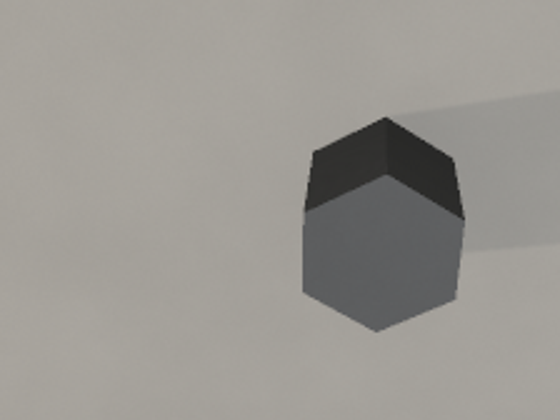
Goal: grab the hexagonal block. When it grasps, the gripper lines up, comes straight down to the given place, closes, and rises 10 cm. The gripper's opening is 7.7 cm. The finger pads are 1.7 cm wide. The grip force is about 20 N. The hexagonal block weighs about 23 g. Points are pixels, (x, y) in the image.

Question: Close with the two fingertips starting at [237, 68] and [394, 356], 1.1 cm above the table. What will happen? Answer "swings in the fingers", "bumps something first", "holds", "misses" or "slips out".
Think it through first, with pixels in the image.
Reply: Way in: clear.
The fingers overlap it by 1.9 cm from their tips.
Width at the pads: 3.0 cm
Once gripped, the pads press on it head-on.
Weight: about 23 g
Center of mass: [381, 222], 1.1 cm horizontally from the middle of where it's gripped
The pads can hold that.
Answer: holds
